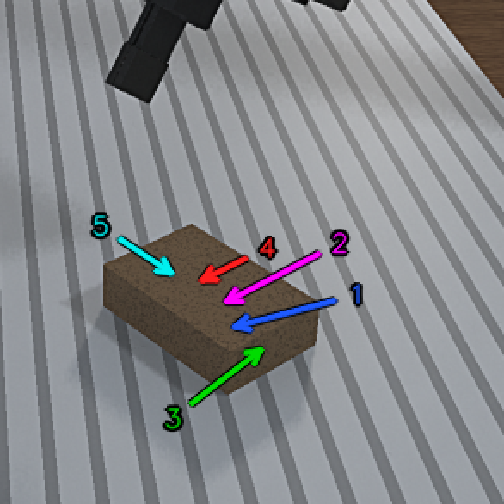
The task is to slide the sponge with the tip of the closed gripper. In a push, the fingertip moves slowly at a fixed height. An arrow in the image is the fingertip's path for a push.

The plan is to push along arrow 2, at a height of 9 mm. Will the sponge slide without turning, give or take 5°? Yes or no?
Yes
